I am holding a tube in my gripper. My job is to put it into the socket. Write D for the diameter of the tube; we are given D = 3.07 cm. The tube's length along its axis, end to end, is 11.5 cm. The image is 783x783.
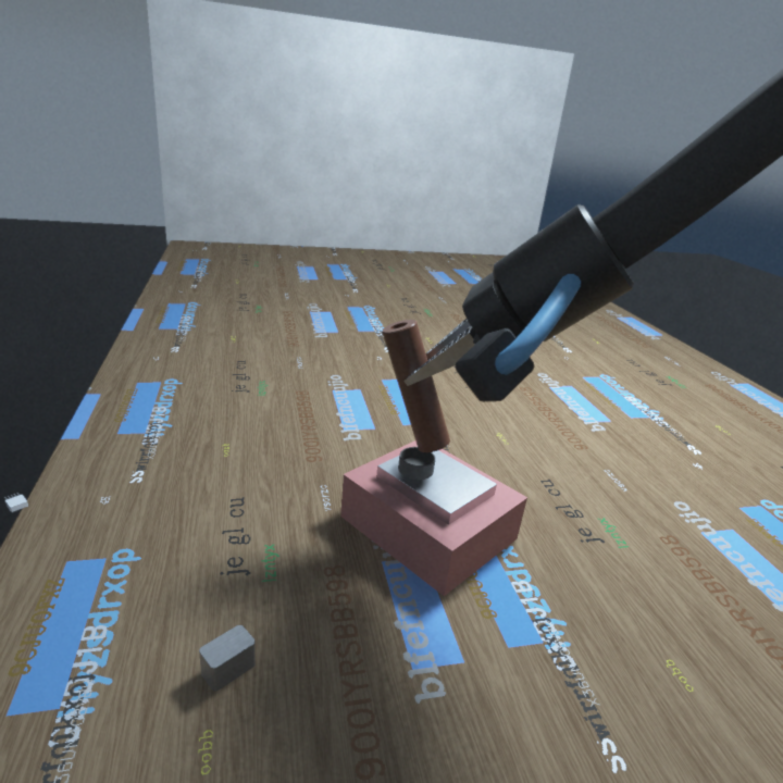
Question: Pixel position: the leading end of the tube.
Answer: (434, 443)
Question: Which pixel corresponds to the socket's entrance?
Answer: (417, 456)
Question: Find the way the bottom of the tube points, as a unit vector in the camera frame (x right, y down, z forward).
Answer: [0.28, 0.89, 0.35]
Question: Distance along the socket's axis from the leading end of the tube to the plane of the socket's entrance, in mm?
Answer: 17 mm
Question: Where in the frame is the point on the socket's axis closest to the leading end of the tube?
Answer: (419, 440)
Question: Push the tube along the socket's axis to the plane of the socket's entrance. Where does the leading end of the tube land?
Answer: (431, 459)
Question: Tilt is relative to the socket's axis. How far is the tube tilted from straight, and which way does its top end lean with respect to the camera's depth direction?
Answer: 2 degrees, top end away from the camera
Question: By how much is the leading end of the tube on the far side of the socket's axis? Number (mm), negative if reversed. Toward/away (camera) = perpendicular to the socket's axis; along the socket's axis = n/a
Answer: -1
